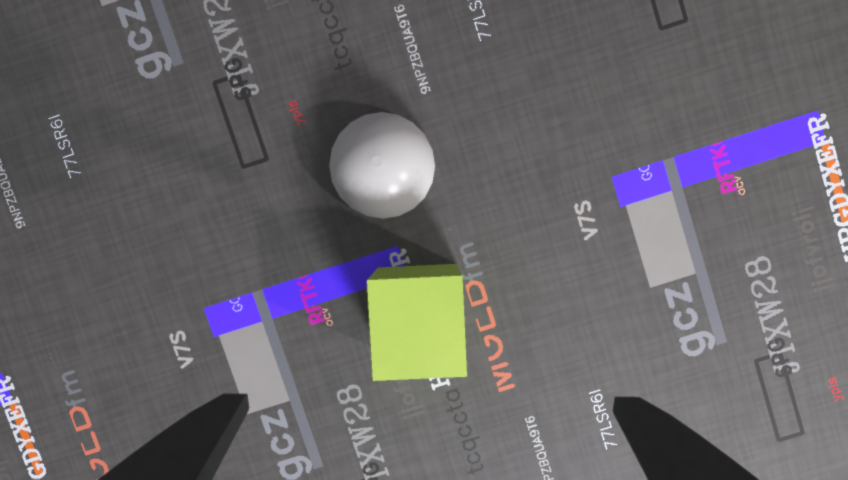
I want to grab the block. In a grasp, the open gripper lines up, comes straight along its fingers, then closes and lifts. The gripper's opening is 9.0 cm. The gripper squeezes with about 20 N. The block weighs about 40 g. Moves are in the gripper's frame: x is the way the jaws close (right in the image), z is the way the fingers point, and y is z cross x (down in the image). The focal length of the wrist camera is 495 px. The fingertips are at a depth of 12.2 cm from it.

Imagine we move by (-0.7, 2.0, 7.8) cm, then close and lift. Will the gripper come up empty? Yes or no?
No

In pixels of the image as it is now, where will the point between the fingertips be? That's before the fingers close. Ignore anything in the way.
(412, 322)

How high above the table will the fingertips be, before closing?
0.9 cm
